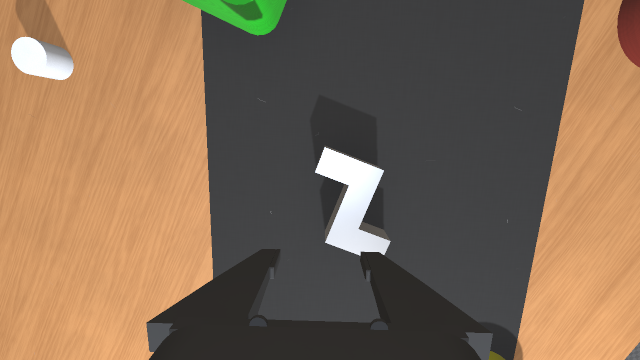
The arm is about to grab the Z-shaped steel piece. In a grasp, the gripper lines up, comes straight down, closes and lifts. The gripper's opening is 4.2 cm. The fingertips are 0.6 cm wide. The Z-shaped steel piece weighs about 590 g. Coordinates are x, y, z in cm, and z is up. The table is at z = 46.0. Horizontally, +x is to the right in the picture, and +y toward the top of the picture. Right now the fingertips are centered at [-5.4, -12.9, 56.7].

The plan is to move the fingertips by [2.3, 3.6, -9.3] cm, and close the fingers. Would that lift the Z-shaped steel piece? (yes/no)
no

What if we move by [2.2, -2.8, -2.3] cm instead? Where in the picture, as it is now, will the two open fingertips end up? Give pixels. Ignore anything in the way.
[322, 278] and [389, 280]

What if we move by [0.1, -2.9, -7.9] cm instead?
[297, 242] and [347, 243]

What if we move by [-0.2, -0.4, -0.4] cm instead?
[277, 257] and [354, 259]
